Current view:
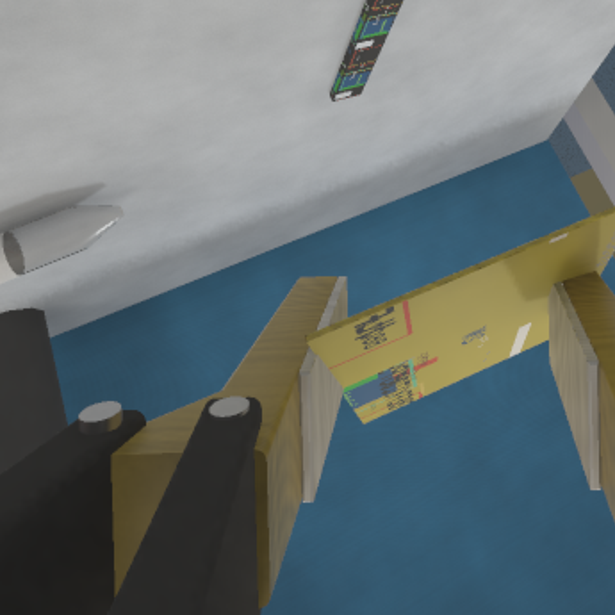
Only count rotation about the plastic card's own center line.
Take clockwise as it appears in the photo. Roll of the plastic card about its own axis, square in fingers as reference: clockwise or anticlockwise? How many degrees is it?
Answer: Anticlockwise, 21°
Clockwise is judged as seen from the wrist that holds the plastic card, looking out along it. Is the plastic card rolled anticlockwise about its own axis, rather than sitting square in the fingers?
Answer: Yes
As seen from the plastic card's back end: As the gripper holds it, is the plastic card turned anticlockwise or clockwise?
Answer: Anticlockwise
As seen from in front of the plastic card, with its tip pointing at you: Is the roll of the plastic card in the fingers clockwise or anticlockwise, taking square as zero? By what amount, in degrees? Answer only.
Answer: Clockwise, 21°
